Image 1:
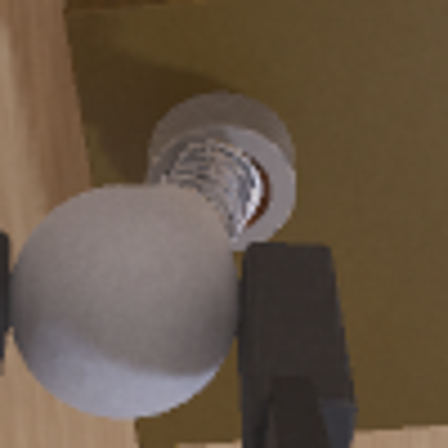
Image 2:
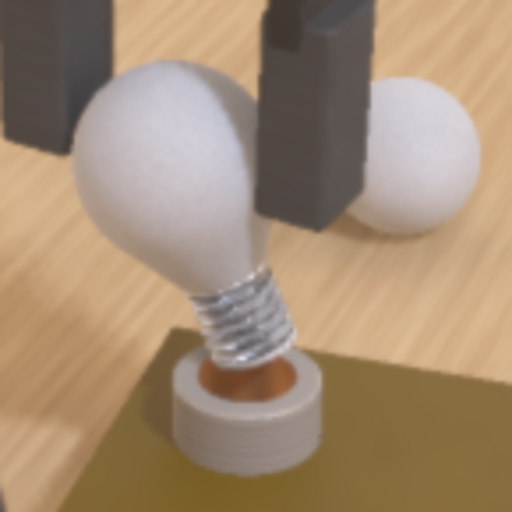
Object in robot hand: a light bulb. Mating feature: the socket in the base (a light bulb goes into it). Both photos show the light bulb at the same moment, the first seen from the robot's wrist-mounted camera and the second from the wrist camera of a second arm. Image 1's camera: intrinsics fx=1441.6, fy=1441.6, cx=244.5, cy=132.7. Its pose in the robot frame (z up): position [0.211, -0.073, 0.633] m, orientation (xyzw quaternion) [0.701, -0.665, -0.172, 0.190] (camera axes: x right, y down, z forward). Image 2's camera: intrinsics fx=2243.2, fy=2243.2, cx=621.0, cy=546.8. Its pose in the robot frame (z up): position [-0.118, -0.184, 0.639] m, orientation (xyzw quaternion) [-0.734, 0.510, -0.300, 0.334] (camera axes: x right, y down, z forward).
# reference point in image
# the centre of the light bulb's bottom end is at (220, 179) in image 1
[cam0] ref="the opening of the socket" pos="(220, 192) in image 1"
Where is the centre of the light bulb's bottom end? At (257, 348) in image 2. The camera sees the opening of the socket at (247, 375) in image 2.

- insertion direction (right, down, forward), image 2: [-0.10, 0.80, 0.60]
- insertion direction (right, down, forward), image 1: [-0.01, -0.50, 0.87]
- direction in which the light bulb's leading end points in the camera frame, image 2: [0.29, 0.81, 0.51]
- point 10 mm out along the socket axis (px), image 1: (220, 235)

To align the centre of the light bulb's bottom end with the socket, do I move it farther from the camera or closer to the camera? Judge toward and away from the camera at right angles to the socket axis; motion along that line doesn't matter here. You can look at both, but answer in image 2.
closer

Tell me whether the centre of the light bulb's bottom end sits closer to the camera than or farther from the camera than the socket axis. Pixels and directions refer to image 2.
farther

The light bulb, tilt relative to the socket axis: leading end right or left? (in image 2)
right

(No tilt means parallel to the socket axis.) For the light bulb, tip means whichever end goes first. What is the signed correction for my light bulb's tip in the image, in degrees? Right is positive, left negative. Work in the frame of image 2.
-22°

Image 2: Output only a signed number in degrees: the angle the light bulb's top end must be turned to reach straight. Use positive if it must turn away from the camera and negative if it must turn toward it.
-8

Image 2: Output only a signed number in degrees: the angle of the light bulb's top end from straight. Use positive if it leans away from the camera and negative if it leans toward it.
8
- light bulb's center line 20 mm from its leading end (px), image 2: (199, 215)
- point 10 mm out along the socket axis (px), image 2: (247, 310)
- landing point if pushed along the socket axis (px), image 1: (220, 170)
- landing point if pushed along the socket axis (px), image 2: (257, 363)
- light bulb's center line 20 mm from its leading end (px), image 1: (152, 265)

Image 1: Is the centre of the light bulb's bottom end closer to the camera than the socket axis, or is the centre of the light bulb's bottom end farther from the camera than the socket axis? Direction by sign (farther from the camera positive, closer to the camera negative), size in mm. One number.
-3.4
